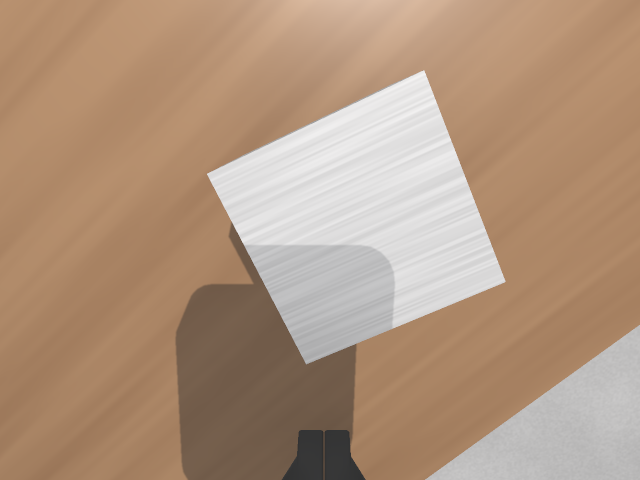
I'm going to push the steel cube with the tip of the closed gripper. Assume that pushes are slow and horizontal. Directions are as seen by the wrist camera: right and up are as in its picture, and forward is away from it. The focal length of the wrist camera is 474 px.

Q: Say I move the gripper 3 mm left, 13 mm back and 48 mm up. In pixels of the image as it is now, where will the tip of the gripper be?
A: (307, 232)

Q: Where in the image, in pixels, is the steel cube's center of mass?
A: (353, 207)

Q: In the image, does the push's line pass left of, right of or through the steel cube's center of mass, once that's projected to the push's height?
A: Left of it

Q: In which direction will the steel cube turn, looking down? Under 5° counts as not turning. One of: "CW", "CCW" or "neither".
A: CW
